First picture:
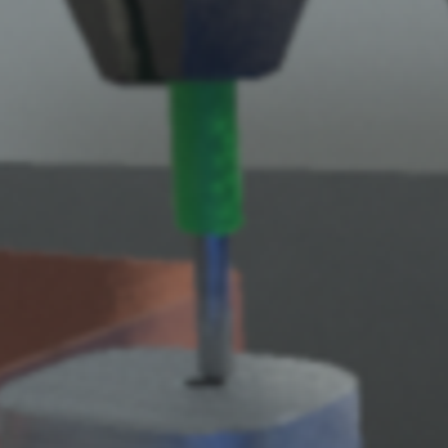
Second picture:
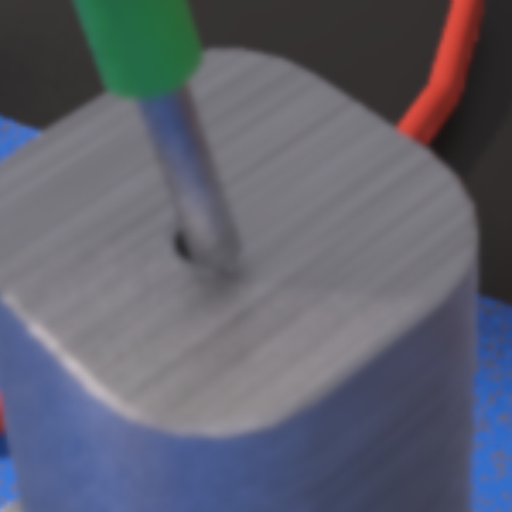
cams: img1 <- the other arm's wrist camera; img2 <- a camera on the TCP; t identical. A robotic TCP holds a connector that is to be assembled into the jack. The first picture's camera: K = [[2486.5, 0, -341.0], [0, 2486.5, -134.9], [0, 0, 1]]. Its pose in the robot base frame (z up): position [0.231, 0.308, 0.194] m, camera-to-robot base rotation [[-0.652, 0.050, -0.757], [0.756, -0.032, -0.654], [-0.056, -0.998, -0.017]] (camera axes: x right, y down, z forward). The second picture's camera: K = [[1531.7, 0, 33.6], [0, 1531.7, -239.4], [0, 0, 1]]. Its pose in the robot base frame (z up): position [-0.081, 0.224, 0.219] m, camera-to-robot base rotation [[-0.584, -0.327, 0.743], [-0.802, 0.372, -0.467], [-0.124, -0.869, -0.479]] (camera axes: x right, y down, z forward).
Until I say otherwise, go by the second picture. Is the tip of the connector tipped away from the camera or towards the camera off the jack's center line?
Towards

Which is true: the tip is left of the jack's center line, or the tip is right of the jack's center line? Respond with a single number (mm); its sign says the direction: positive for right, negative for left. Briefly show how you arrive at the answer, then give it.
Tip at [218, 255], jack at [204, 242]
Gap along the axis ≈ 0.5 mm
Pushed straight in, it lands at [219, 260]
Its miss has a component of 13.2 px right
Scale that way ≈ 13.15 px/mm
Offset = 13.2 / 13.15 = 1.0 mm
Answer: 1.0

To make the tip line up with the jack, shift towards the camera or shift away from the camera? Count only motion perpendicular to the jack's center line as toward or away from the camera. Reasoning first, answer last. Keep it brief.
The second picture: tip at [218, 255], jack at [204, 242]
The first picture: tip at [216, 375], jack at [204, 383]
Let g be the gap along the axis, d the offset away from the second picture's camera, and s the offset to the right in the second picture
s ≈ 1.0 mm
In the second picture it looks -1.0 mm out along the axis: 0.69 g + 0.73 d = -1.0
In the first picture it looks 0.9 mm out along the axis: 0.97 g - 0.09 d + 0.21 s = 0.9
Solving: g = 0.5 mm, d = -1.9 mm
Answer: Away
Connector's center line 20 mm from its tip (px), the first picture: [207, 205]
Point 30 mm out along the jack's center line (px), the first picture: [190, 112]
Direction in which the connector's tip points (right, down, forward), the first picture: [0.10, 0.97, 0.22]
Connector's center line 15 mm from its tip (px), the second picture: [164, 99]
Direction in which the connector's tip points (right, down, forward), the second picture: [0.31, 0.87, 0.38]
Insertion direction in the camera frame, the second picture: [0.12, 0.87, 0.48]
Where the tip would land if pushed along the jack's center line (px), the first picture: [217, 380]

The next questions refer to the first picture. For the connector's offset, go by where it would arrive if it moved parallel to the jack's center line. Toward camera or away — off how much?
1.7 mm away from the camera.

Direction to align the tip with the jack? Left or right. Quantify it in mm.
1.3 mm left
